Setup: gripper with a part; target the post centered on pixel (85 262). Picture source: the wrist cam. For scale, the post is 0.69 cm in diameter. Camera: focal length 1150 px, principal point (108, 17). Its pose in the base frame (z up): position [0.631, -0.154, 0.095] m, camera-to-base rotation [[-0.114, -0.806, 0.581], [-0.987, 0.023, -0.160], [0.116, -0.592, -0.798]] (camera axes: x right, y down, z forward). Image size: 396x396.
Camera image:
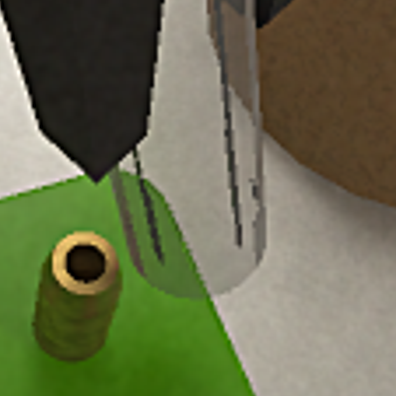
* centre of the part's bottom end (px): (196, 235)
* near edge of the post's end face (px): (74, 292)
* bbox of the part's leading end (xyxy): [127, 175, 266, 300]
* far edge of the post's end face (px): (95, 234)
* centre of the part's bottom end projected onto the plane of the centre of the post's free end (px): (193, 243)
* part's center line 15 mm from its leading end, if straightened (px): (234, 141)

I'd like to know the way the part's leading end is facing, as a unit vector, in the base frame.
[-0.07, -0.24, -0.97]

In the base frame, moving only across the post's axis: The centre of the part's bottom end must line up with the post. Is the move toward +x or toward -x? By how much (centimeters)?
-x, 0.12 cm

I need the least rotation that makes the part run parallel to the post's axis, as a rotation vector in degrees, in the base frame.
[14, -4, 0]

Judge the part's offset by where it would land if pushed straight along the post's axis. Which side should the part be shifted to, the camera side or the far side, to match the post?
The camera side, 4.7 mm.

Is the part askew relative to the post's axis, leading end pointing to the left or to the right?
right
